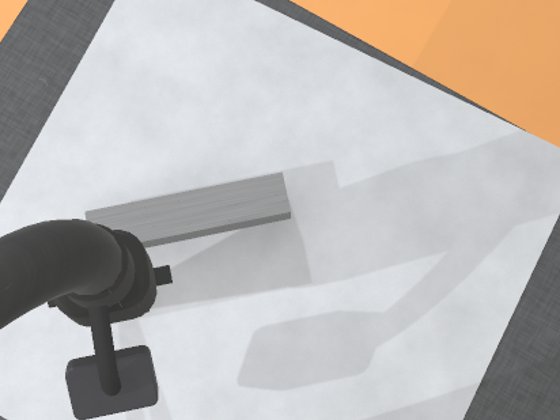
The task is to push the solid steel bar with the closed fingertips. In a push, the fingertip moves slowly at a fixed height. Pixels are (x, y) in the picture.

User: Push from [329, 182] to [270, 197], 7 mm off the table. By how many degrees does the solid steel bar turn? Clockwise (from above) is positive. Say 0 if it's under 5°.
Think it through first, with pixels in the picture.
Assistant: In the picture, it goes mostly left.
The center of mass is at [188, 215].
The push's line passes through the center of mass.
Pushing left, through the center of mass, slides it with almost no turn.
Answer: 0
